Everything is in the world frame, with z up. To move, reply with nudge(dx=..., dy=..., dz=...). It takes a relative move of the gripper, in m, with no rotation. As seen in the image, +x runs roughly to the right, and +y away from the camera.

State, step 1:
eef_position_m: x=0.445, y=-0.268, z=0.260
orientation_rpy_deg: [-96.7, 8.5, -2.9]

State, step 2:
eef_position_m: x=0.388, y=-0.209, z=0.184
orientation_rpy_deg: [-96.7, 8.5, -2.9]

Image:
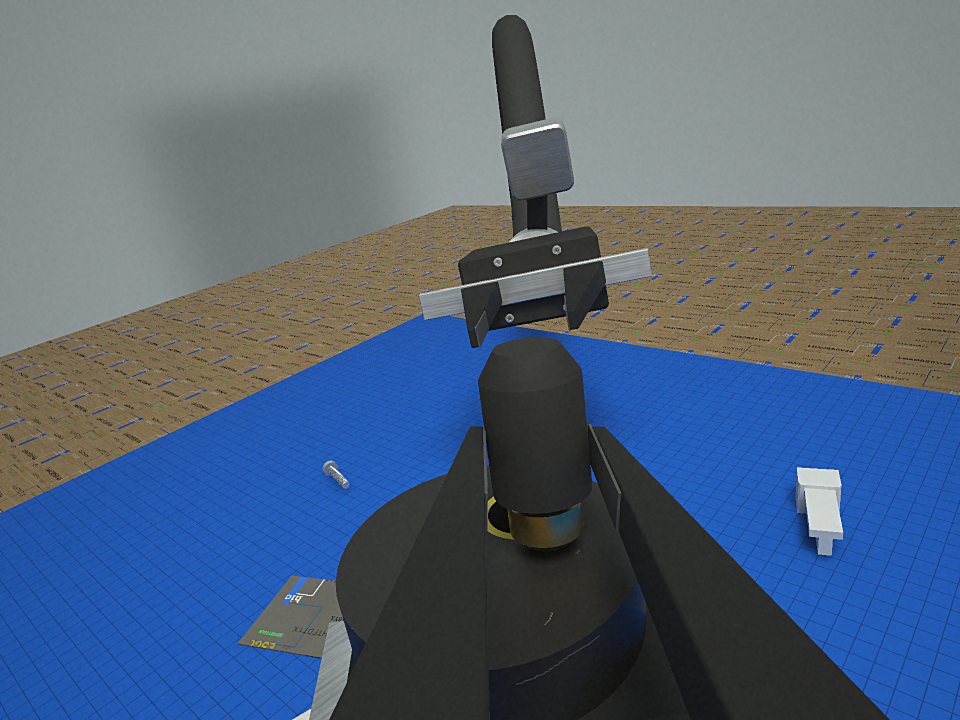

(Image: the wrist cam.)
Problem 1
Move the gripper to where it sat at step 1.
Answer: nudge(dx=0.057, dy=-0.059, dz=0.076)
